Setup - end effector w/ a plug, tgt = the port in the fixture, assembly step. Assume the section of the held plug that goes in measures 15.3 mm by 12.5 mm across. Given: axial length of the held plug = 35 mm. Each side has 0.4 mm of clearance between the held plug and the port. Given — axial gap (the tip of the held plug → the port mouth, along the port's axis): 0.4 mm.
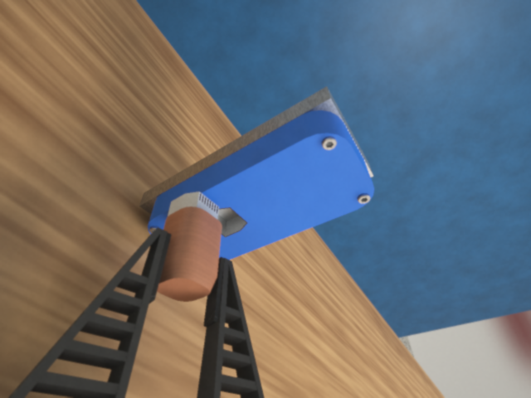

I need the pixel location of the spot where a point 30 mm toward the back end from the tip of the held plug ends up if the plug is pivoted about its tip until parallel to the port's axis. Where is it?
(184, 274)
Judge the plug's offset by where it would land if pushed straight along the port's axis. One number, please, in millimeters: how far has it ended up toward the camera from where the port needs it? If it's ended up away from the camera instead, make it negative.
+8.3 mm
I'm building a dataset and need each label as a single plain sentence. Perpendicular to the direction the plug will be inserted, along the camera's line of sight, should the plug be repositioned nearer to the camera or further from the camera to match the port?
It should be repositioned further from the camera.
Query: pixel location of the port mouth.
(225, 221)
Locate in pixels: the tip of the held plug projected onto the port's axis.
(225, 222)
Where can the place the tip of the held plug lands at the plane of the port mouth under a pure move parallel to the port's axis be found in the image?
(197, 204)
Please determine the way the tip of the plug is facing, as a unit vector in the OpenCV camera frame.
[-0.02, -0.74, 0.67]
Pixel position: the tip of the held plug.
(197, 205)
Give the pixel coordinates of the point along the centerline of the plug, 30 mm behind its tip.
(185, 275)
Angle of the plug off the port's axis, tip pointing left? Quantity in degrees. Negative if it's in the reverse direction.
0
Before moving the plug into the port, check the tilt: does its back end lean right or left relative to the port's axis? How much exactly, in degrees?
0 degrees
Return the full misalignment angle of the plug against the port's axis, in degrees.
1 degree
